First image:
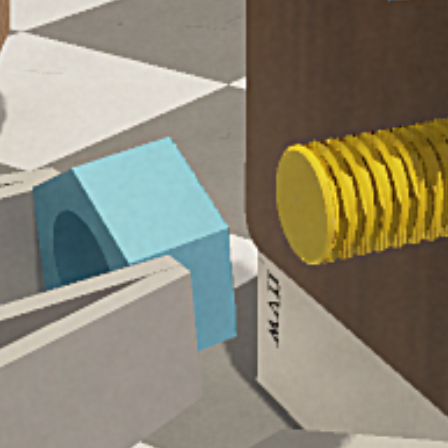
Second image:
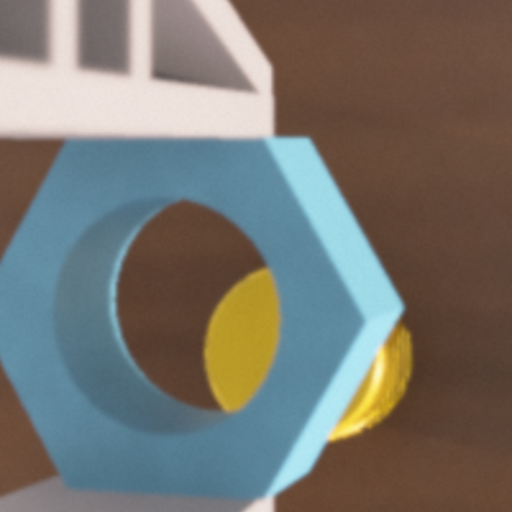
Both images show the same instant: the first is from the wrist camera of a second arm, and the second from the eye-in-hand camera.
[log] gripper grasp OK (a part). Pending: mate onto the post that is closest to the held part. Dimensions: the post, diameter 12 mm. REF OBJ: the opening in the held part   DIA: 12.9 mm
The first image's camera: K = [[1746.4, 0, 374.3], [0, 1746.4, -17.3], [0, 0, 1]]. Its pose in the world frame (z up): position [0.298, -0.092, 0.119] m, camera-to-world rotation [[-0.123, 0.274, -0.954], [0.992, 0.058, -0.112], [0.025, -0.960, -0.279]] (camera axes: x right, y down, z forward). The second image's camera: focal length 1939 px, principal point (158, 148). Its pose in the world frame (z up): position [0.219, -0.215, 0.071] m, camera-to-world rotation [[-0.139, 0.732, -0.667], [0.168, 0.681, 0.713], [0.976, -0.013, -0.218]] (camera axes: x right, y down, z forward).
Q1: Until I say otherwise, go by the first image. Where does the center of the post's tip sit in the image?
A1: (300, 205)
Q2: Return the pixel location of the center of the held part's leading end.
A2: (181, 242)
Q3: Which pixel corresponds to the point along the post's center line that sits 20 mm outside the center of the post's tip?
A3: (103, 245)
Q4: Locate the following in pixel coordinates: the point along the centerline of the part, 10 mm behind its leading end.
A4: (86, 276)
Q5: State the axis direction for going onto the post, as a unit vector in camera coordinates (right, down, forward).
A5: [0.87, -0.12, 0.48]
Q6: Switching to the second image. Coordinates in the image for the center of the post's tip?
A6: (292, 353)
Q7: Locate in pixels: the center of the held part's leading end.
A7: (217, 301)
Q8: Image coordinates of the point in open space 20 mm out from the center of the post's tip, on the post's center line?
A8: (236, 349)
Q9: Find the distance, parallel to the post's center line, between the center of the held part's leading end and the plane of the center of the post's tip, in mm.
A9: 11 mm
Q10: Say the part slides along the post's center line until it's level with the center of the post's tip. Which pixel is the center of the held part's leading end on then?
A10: (250, 308)
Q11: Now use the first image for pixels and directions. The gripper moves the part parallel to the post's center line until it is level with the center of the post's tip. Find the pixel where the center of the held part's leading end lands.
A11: (287, 221)
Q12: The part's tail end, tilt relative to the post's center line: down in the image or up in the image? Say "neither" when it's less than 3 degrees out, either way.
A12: down
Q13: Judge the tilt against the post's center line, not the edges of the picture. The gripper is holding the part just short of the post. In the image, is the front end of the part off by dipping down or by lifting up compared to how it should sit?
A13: up
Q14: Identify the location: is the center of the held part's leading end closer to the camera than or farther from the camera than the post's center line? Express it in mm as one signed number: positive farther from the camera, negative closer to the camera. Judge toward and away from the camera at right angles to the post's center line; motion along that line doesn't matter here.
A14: 4
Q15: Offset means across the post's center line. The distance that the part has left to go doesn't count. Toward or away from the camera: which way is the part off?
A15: Away from the camera
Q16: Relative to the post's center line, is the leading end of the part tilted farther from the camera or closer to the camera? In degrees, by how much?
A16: farther, 3 degrees
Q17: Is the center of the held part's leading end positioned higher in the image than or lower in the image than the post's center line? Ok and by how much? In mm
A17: lower, 1 mm
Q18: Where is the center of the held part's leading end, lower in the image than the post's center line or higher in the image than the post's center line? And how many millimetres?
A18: lower, 1 mm
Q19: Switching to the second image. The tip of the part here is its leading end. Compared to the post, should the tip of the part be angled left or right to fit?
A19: Left.
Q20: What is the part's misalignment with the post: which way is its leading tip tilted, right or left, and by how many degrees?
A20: Right, 6 degrees
